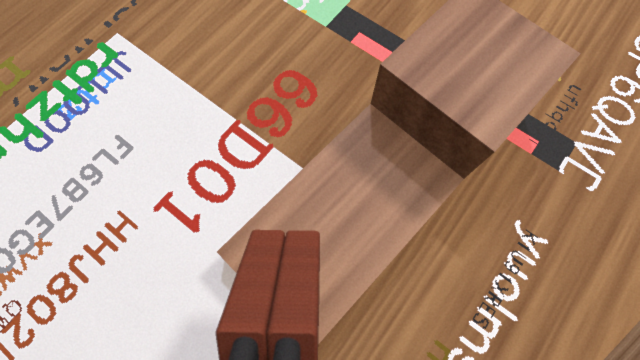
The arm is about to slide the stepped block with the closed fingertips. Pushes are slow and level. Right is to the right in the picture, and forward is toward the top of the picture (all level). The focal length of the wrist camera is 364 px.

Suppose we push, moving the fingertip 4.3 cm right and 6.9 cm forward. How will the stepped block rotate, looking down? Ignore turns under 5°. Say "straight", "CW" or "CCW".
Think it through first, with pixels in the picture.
The push goes from (286, 266) to (417, 61).
In the picture, it goes mostly up.
The center of mass is at (420, 133). Projected to the push's height, it's at (430, 116).
The push's line passes left of the center of mass.
Pushing up, left of the center of mass, turns it clockwise.
Answer: CW

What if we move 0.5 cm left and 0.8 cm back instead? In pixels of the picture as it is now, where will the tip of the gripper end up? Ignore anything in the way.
(266, 294)

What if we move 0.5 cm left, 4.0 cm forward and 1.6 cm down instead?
(281, 156)
